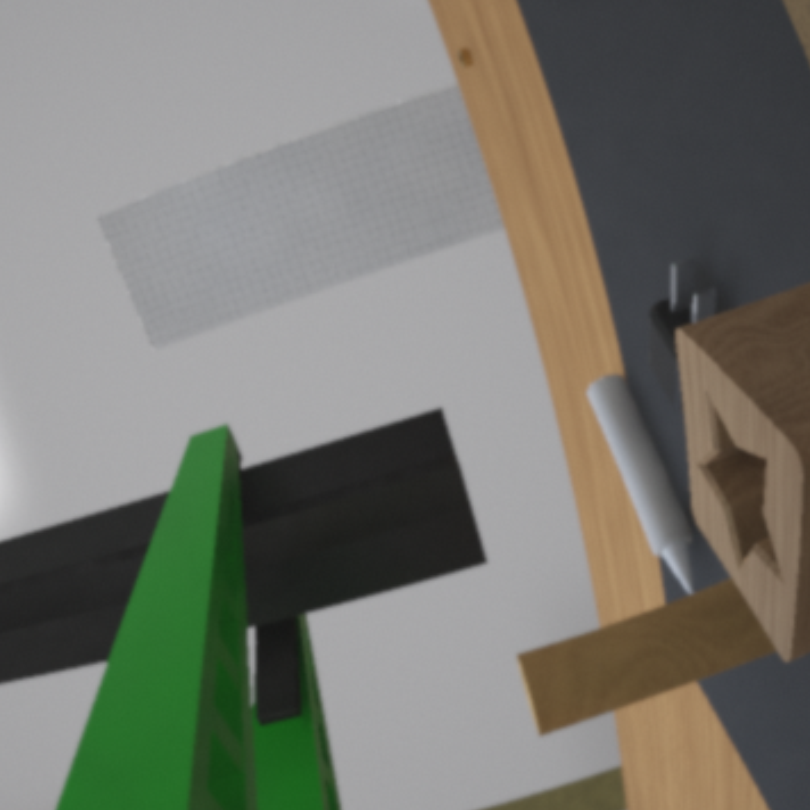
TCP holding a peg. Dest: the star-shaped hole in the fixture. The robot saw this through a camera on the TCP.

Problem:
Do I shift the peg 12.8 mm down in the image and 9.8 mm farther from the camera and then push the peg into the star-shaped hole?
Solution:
Yes. It's already straight, so go ahead.
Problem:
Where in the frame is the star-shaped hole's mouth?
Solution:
(737, 493)
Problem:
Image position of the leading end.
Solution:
(466, 490)
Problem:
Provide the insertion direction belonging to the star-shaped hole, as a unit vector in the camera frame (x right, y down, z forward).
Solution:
[0.93, -0.31, -0.19]
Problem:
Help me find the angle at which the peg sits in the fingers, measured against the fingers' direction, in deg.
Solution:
92 degrees
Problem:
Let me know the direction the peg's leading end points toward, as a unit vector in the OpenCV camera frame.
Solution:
[0.93, -0.29, -0.22]
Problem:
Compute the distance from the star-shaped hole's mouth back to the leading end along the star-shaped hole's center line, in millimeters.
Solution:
38.7 mm
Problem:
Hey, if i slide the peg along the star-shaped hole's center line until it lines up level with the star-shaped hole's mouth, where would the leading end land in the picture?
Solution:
(730, 398)
